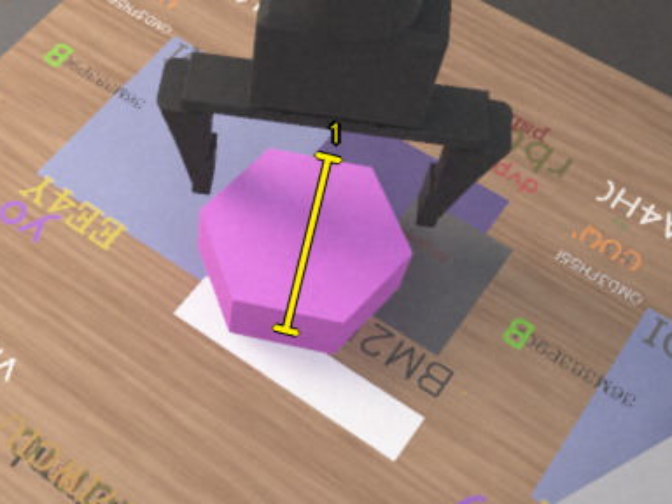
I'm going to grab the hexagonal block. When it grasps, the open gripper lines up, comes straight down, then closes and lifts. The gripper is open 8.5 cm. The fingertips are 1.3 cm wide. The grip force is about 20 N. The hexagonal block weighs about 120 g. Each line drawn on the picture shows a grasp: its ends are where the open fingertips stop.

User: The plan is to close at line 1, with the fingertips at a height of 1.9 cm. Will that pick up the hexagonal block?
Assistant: Yes
